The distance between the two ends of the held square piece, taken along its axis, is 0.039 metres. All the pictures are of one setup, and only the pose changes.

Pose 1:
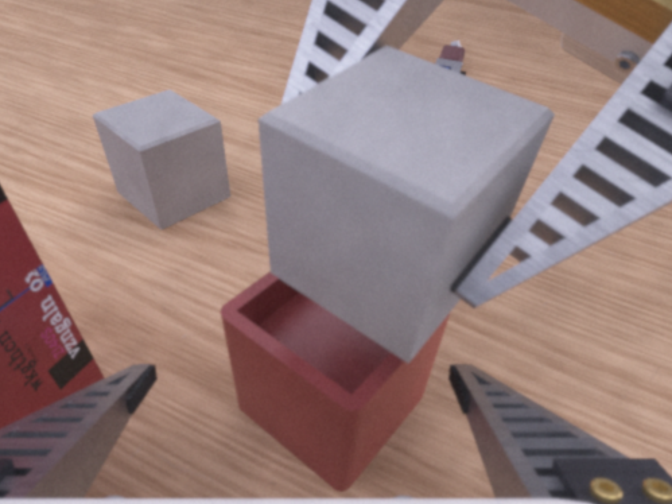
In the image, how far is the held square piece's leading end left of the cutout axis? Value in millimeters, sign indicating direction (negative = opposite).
-9.3
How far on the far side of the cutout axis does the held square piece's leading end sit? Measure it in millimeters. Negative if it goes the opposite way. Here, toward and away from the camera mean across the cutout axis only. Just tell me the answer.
-0.9
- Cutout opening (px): [339, 306]

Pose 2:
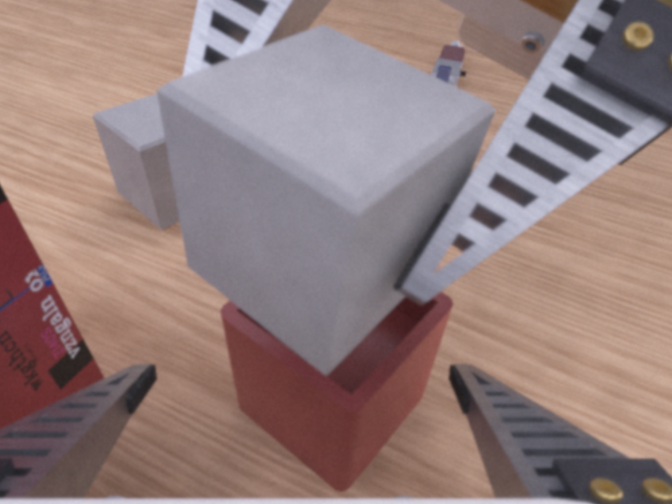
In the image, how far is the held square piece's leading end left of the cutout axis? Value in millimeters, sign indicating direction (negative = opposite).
+5.9
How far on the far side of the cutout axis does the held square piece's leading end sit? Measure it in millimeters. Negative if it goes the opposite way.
-8.7
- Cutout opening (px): [339, 306]

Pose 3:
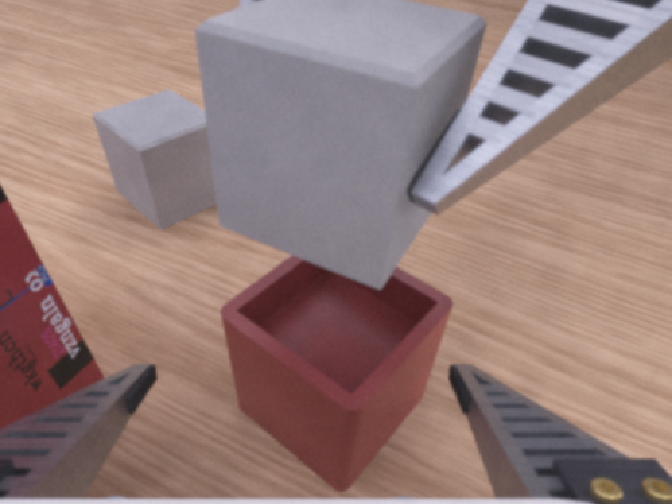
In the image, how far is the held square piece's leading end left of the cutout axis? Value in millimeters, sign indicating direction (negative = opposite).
+1.9
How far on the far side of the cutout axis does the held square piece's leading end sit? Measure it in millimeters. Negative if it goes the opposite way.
+3.9
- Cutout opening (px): [339, 306]

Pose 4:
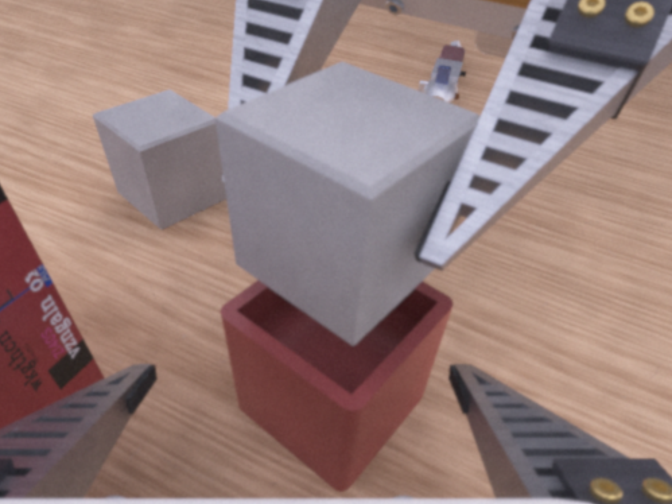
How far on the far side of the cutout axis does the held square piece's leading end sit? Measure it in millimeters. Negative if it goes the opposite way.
+4.8
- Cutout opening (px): [339, 306]

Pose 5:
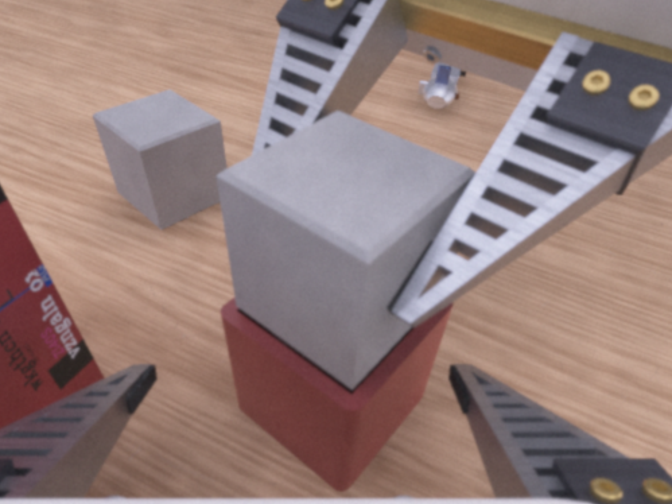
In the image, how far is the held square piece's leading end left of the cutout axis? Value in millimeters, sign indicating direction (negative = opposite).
0.0
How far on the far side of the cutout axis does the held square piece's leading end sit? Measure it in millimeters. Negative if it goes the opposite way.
0.0
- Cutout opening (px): [339, 306]

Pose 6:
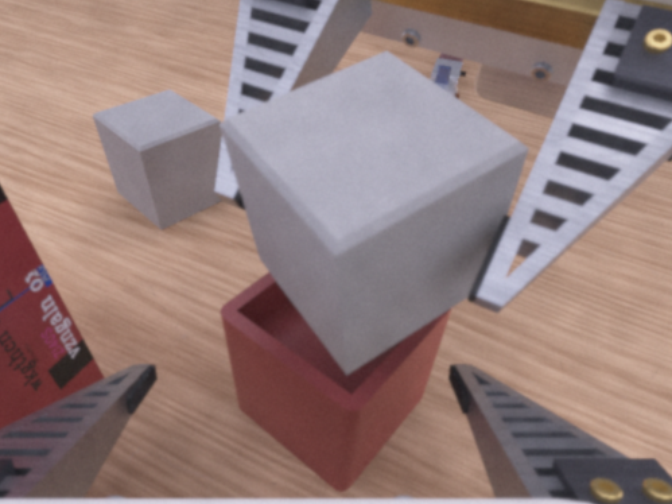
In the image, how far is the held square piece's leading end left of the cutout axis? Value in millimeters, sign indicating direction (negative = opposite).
-5.9
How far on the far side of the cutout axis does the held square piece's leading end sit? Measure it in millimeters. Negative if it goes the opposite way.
-2.5
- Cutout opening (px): [339, 306]

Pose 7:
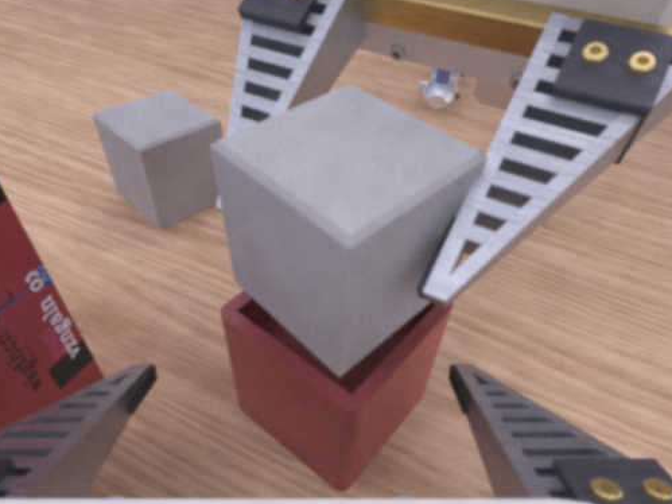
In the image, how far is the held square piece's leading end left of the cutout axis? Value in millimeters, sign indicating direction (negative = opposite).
+0.1
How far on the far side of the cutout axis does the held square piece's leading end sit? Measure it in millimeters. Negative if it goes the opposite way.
0.0
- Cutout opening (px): [339, 306]

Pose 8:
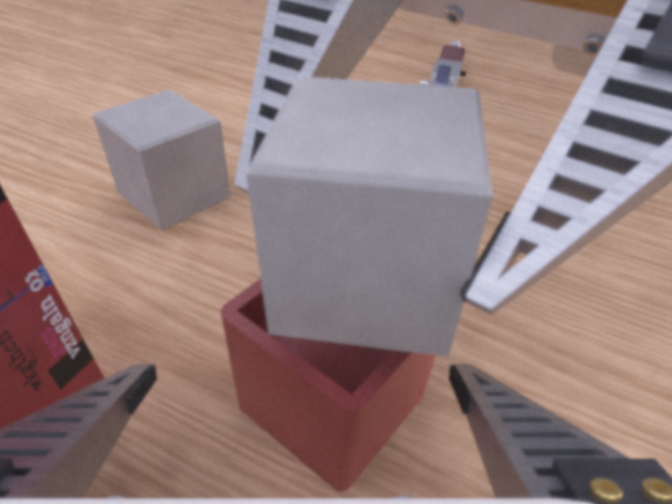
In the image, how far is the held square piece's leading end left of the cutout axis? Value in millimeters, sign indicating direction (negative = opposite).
-5.9
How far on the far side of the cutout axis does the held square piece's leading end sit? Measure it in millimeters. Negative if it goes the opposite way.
-4.5
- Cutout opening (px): [339, 306]
